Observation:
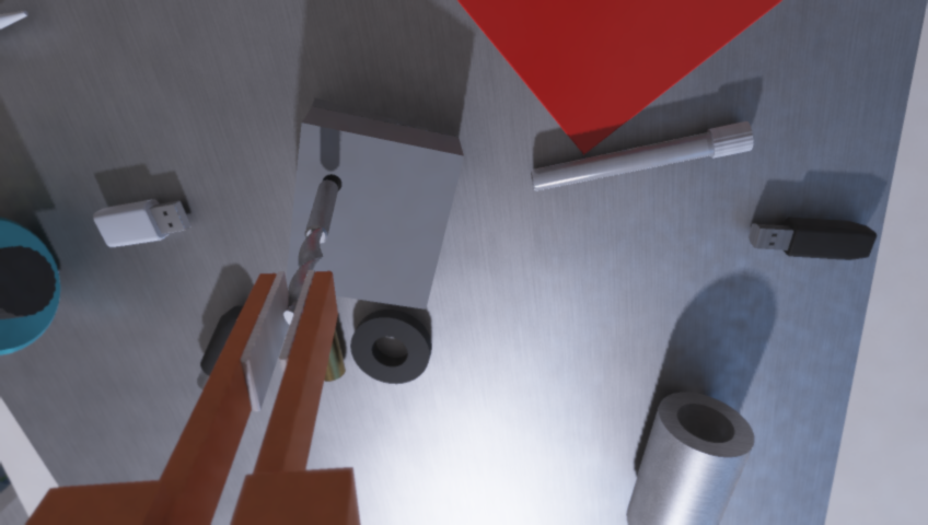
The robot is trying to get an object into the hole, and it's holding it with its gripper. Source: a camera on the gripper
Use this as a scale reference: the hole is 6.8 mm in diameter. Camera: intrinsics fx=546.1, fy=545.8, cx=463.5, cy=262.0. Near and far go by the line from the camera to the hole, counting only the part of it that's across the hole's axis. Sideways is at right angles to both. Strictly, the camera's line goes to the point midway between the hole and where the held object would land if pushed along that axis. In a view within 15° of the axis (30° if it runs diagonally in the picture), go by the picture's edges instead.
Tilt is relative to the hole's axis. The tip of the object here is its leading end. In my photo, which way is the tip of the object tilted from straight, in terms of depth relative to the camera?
Toward the camera
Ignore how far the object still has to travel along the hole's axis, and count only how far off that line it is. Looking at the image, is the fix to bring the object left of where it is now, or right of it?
The fix is to bring it right.
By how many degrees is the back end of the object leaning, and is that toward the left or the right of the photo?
1.8°, toward the right.
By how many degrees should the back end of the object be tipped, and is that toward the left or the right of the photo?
1.8°, toward the left.
